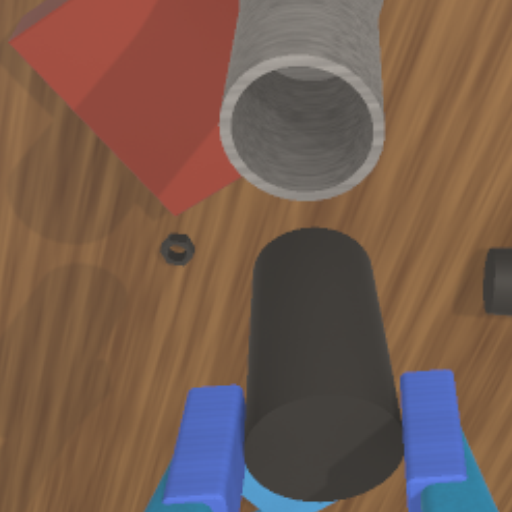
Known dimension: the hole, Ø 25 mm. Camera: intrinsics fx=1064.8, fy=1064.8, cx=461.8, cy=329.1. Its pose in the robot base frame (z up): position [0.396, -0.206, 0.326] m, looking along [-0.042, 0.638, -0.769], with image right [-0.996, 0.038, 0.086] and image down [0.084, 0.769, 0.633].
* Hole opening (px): (302, 131)
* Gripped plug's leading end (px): (313, 274)
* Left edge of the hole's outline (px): (230, 126)
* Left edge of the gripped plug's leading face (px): (252, 274)
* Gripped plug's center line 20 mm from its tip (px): (318, 345)
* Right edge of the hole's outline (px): (373, 136)
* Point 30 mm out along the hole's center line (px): (297, 226)
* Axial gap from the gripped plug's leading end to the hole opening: 2.9 mm
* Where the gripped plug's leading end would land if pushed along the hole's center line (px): (313, 266)
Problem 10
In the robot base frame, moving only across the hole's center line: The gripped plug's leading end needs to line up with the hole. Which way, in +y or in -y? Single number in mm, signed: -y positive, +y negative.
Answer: 29.3
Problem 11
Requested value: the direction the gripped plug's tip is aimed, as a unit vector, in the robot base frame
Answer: [0.06, -0.06, -1.00]
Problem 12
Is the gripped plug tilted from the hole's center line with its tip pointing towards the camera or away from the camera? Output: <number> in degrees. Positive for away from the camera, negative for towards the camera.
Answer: -2.8
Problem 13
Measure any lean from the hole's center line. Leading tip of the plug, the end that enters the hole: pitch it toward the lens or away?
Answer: Away
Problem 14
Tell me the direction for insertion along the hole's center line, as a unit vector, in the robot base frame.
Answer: [0.00, 0.00, -1.00]
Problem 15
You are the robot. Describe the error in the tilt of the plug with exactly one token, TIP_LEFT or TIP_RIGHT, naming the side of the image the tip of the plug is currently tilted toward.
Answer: TIP_LEFT
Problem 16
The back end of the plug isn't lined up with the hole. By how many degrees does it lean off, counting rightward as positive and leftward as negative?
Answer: +3.9°
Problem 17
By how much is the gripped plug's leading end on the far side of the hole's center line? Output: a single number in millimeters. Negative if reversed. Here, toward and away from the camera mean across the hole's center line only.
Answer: 29.2
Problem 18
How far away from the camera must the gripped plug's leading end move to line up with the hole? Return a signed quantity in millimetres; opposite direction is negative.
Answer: -29.2
